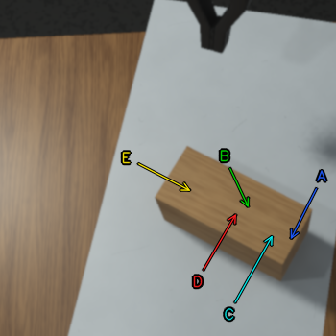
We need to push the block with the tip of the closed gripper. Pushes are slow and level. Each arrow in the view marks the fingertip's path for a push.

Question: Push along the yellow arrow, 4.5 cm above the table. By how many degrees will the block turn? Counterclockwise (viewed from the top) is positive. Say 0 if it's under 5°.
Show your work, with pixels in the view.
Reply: The push goes from (138, 163) to (189, 190).
In the view, it goes mostly right.
The center of mass is at (234, 214).
The push's line passes through the center of mass.
Pushing right, through the center of mass, slides it with almost no turn.
Answer: 0
